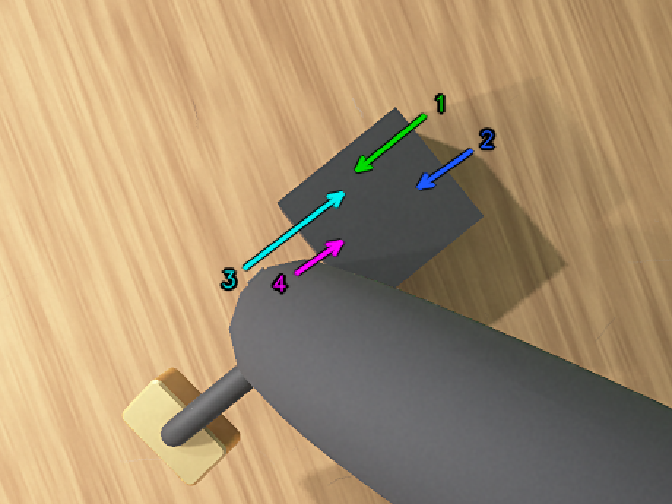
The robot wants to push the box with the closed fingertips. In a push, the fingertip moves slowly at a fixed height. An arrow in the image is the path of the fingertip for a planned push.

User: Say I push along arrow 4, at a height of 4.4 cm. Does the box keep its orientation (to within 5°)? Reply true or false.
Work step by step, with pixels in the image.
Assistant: The push goes from (297, 273) to (340, 242).
In the image, it goes mostly right.
The center of mass is at (378, 213).
The push's line passes through the center of mass.
Pushing right, through the center of mass, slides it with almost no turn.
Answer: true
